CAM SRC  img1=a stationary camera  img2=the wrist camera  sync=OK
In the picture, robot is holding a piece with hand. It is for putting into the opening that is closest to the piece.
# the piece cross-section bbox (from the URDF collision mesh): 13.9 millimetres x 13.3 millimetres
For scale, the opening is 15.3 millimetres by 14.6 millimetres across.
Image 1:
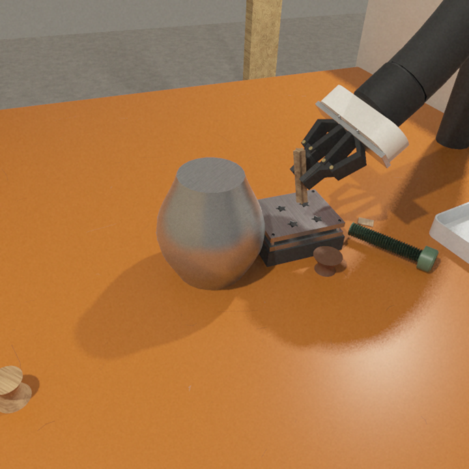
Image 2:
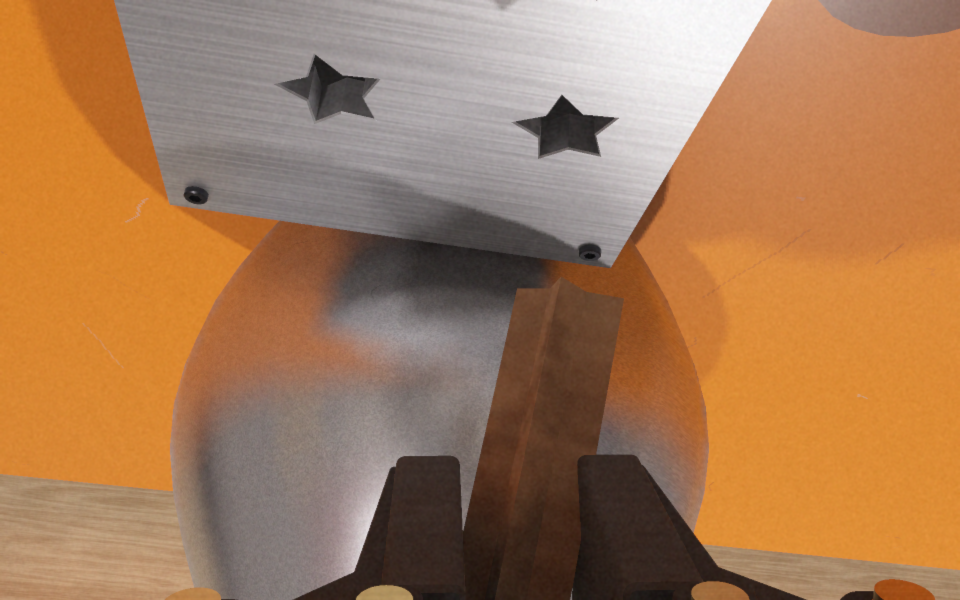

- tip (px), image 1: (302, 201)
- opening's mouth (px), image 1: (293, 223)
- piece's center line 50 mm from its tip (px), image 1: (300, 164)
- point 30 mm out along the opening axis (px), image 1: (295, 204)
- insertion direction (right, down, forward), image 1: [-0.03, 0.78, 0.62]
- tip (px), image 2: (573, 300)
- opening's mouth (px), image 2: (566, 131)
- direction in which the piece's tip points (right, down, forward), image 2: [0.22, -0.92, 0.34]
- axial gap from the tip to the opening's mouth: 33.1 mm
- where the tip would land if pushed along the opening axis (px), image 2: (579, 96)
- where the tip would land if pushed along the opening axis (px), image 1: (298, 222)
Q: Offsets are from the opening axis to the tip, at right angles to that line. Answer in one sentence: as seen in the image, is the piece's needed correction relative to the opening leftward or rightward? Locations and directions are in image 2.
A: Its needed correction is leftward.
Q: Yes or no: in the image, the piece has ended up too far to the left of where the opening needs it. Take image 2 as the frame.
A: No
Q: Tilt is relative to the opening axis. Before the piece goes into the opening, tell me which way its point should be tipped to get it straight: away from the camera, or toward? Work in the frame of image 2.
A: Away
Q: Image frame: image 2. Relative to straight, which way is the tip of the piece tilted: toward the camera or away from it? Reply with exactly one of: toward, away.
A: toward
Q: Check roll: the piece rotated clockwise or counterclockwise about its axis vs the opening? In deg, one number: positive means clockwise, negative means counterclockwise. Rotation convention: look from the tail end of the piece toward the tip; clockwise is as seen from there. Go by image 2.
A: -7
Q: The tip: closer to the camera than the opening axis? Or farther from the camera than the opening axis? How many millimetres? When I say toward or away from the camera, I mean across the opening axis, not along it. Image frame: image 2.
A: closer, 8.0 mm
